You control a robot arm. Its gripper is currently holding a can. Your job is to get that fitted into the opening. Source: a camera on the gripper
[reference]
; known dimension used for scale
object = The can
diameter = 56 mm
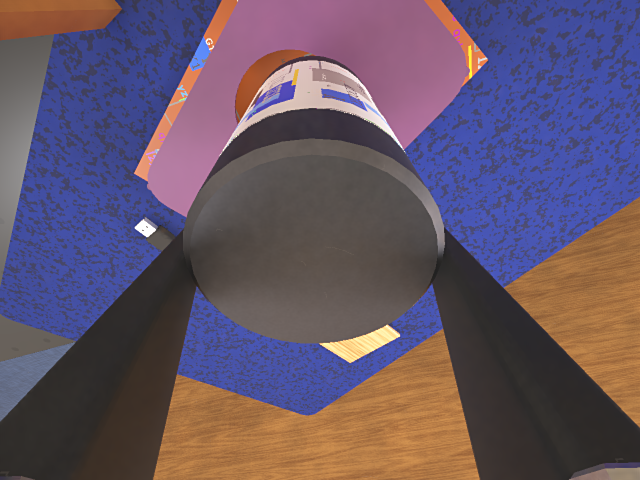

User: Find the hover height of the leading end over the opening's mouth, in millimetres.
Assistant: 29.8
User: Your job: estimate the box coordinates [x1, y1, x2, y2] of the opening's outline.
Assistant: [235, 49, 350, 169]
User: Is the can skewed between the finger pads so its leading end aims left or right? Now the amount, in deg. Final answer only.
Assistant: 0.1° left
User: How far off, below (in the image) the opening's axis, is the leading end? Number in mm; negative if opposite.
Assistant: -5.2
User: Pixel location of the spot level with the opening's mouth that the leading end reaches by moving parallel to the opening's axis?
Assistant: (313, 106)
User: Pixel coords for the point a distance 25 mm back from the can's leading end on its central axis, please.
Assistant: (313, 140)
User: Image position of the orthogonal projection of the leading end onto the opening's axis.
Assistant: (290, 133)
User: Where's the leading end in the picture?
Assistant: (313, 122)
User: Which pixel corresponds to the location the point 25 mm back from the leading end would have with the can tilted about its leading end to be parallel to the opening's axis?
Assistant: (313, 140)
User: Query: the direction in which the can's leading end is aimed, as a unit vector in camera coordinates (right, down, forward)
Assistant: [-0.02, -0.60, 0.80]
